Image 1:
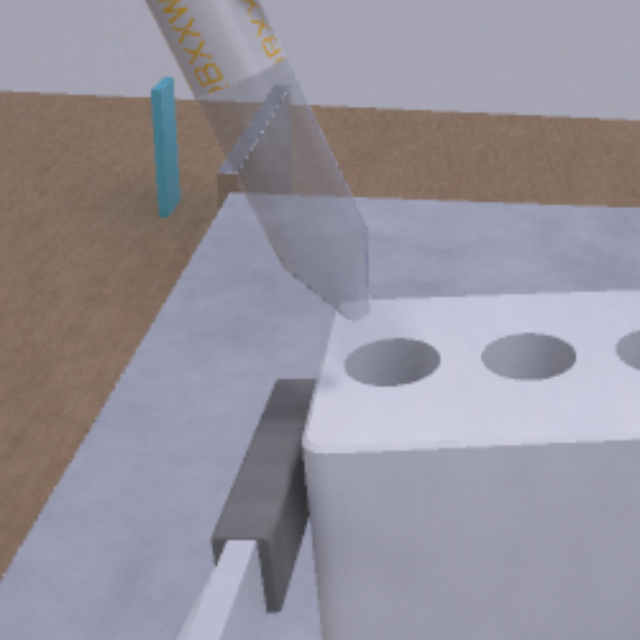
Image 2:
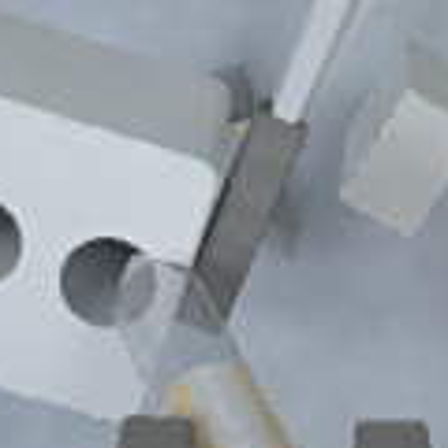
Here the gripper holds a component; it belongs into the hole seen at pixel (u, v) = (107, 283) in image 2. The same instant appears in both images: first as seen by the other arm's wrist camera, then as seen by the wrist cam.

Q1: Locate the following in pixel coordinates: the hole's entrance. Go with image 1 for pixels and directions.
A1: (392, 361)
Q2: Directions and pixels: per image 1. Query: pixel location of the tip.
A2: (359, 315)
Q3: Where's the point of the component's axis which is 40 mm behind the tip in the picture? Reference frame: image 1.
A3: (234, 62)
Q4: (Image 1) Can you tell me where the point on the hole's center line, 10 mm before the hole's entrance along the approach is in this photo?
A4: (389, 304)
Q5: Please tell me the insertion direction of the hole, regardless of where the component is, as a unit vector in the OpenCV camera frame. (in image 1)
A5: [0.00, 0.93, 0.36]
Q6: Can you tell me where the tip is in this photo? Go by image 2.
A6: (138, 264)
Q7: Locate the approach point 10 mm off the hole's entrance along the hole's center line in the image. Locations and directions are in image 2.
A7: (100, 306)
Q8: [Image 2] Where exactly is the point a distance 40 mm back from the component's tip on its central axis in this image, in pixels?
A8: (215, 415)
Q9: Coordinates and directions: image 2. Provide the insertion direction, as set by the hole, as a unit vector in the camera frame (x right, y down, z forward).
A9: [0.03, -0.29, 0.96]
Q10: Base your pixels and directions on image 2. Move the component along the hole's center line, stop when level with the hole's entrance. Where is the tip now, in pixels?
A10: (147, 235)
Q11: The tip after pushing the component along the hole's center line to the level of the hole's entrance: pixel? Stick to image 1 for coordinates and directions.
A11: (365, 393)
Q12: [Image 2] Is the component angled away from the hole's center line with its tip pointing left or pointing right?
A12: Left
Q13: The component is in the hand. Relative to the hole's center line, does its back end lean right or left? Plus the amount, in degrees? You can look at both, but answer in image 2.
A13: Right, 21°
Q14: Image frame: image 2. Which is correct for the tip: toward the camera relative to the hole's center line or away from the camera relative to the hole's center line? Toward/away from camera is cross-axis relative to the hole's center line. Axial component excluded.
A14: Toward
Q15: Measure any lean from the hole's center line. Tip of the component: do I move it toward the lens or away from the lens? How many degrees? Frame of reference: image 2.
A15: Away from the lens, 3°
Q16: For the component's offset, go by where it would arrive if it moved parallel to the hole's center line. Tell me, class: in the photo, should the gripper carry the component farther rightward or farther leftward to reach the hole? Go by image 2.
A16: It should carry it farther leftward.
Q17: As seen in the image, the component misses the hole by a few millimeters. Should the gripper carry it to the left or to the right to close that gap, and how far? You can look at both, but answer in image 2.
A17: To the left, 3.6 mm
